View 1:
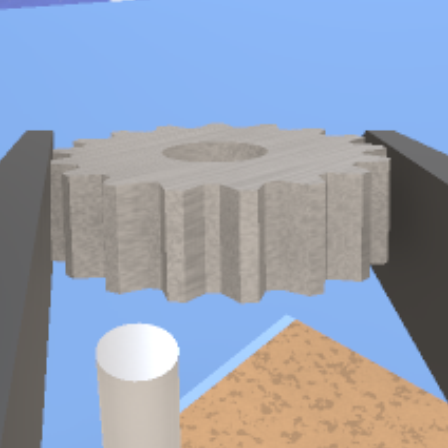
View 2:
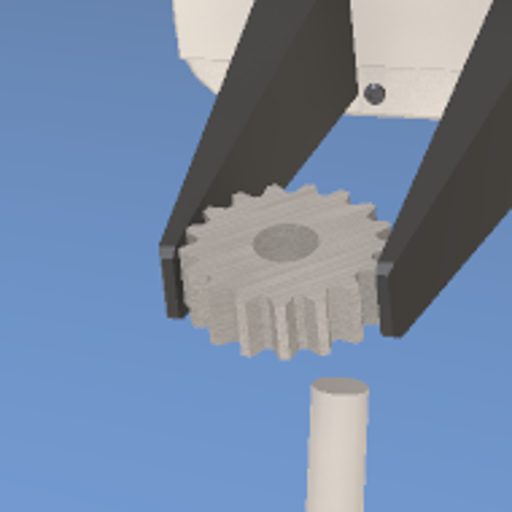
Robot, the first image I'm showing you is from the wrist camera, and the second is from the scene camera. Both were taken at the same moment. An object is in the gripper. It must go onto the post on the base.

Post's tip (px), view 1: (136, 351)
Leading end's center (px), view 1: (215, 246)
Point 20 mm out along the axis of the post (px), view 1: (130, 223)
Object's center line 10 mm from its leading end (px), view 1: (214, 163)
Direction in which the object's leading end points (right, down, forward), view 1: [0.04, 0.98, 0.18]
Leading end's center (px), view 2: (291, 295)
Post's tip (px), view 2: (340, 385)
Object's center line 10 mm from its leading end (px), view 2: (286, 249)
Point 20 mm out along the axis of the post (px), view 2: (344, 279)
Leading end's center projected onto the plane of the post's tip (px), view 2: (287, 378)
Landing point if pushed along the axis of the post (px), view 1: (215, 344)

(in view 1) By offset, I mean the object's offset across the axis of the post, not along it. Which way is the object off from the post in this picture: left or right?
right

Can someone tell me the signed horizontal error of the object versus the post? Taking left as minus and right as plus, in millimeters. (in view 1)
+10 mm

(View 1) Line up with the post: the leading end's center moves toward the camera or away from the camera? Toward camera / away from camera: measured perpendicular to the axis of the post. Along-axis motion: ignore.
Toward

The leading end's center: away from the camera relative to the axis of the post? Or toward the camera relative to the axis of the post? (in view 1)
Away

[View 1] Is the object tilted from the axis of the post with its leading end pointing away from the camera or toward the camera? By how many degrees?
20.3° toward

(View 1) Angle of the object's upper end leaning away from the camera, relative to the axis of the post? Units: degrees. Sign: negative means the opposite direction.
+20.3

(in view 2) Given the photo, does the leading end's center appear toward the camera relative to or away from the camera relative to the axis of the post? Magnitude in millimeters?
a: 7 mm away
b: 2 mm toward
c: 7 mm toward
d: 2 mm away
d
